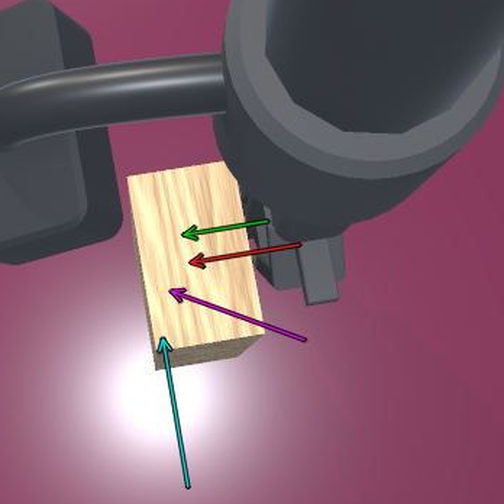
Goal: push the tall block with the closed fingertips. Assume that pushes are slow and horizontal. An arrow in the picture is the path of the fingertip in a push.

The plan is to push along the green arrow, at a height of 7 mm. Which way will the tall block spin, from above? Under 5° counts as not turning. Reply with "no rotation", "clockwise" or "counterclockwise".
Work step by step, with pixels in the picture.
The push goes from [267, 221] to [184, 234].
In the picture, it goes mostly left.
The center of mass is at [189, 278]. Projected to the push's height, it's at [185, 294].
The push's line passes above the center of mass.
Pushing left, above the center of mass, turns it counterclockwise.
Answer: counterclockwise
